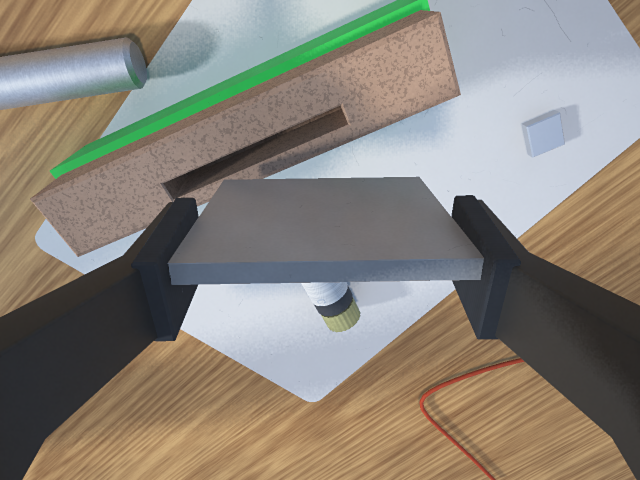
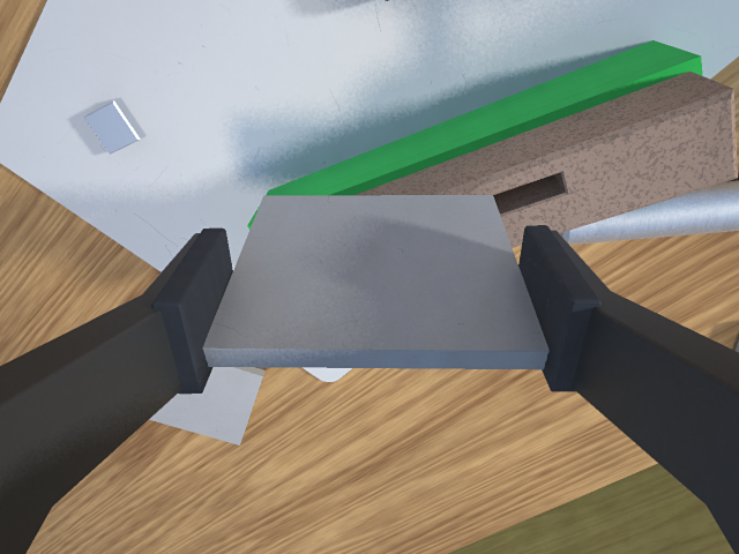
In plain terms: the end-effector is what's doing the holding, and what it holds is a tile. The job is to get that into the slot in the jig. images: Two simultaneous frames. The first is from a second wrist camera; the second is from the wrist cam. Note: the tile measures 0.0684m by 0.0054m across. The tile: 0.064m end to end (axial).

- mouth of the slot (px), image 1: (253, 155)
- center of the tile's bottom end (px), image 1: (321, 185)
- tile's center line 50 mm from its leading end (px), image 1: (325, 244)
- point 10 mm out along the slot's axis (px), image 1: (251, 164)
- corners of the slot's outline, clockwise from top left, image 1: (162, 183), (341, 105), (348, 124), (173, 200)
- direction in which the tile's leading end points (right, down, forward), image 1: [-0.01, -0.41, 0.91]
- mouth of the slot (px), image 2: (452, 220)
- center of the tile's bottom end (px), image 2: (377, 203)
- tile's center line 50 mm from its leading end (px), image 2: (375, 312)
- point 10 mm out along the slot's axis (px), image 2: (455, 234)
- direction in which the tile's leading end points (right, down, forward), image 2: [0.02, -0.61, 0.80]
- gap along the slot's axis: 7.9 mm
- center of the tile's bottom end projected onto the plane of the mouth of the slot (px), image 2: (379, 192)
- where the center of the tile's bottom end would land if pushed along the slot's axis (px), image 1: (320, 177)
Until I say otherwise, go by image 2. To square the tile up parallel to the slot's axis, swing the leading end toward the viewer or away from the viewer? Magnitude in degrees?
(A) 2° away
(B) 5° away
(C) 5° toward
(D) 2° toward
B
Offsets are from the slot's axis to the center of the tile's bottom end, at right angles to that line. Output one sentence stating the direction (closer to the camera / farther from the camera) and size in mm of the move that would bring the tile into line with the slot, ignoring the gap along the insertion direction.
Move it 10.8 mm farther from the camera.
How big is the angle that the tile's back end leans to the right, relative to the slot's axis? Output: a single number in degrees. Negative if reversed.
2
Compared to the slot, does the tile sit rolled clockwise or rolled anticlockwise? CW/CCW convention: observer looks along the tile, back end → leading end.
clockwise
